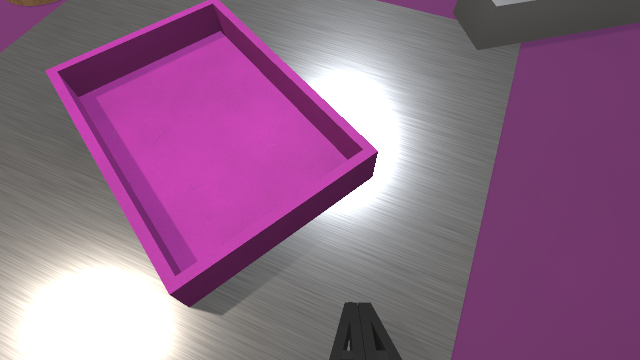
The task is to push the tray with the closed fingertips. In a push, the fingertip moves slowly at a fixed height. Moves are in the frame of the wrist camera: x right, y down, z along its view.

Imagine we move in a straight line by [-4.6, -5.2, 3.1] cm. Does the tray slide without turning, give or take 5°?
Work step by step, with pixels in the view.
The push goes from [357, 309] to [231, 149].
In the view, it goes mostly up.
The center of mass is at [207, 128]. Projected to the push's height, it's at [201, 114].
The push's line passes through the center of mass.
Pushing up, through the center of mass, slides it with almost no turn.
Answer: Yes.
